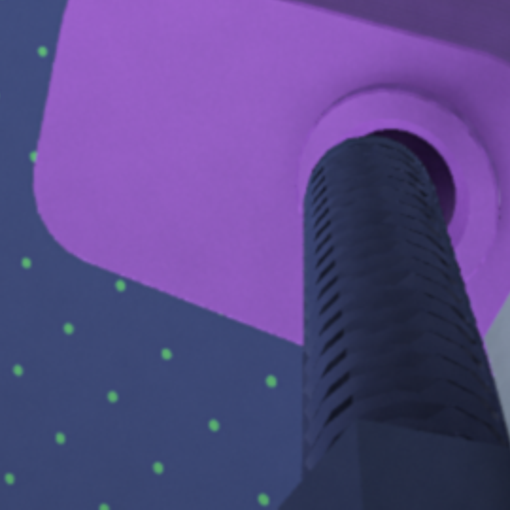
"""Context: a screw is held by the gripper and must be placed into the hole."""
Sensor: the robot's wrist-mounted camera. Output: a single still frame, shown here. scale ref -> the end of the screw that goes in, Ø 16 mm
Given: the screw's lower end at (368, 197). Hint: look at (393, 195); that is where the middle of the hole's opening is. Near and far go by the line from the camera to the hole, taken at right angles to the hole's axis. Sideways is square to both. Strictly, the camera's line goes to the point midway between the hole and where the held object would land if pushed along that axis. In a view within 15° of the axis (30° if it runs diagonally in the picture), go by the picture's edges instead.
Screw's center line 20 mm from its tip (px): (384, 299)
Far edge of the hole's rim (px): (369, 248)
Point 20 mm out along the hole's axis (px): (364, 265)
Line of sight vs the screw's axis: 26.4°
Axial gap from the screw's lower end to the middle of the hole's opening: 18 mm
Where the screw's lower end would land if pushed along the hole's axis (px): (393, 145)
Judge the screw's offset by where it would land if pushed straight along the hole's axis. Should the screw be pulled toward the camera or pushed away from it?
pushed
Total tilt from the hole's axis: 16.1°
